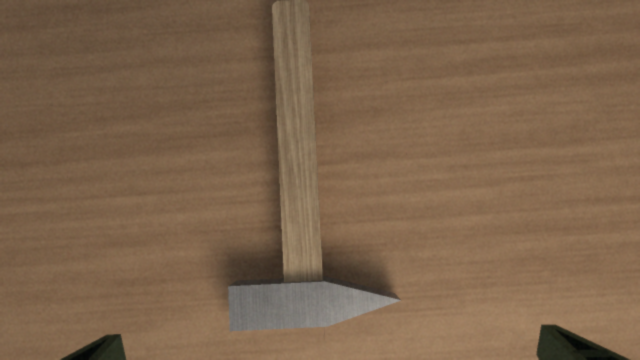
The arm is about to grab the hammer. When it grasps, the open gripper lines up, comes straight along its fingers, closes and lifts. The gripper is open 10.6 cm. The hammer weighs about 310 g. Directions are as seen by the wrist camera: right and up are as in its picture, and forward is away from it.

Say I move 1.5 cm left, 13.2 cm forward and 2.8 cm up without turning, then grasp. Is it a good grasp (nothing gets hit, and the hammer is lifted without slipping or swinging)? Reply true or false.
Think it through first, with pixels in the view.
Open fingertips: (199, 208) and (395, 203)
Their height above the table: 1.4 cm
Way in: clear.
The fingers overlap it by 0.6 cm from their tips.
Width at the pads: 2.0 cm
Once gripped, the pads press on it head-on.
Weight: about 310 g
Center of mass: (299, 284)
The pads can hold that.
Answer: true

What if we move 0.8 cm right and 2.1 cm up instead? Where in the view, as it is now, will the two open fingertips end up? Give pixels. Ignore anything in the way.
(155, 267) and (570, 257)

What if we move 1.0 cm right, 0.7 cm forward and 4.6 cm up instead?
(171, 169) and (563, 158)

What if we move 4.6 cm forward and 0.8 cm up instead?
(178, 279) and (477, 272)

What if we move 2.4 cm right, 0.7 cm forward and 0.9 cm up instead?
(223, 305) and (614, 296)
